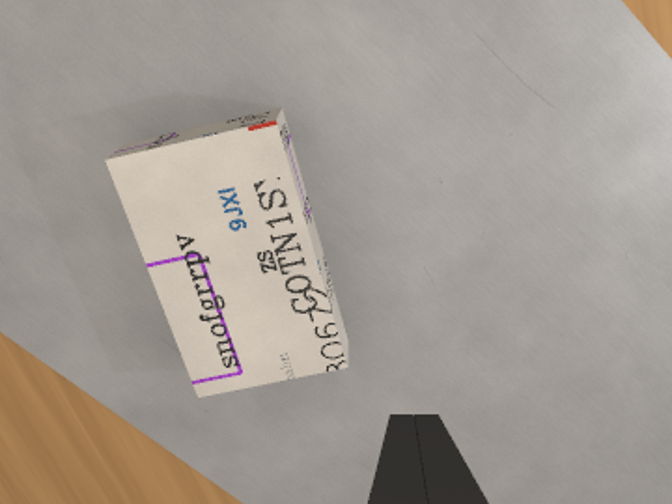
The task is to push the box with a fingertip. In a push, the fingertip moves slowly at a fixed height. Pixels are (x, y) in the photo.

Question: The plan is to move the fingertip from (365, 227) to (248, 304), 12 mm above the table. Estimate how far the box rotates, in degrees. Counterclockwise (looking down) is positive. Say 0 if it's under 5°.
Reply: -29

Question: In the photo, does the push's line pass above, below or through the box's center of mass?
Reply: Below it

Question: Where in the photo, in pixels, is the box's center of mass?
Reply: (238, 258)

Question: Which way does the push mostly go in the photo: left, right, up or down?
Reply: left
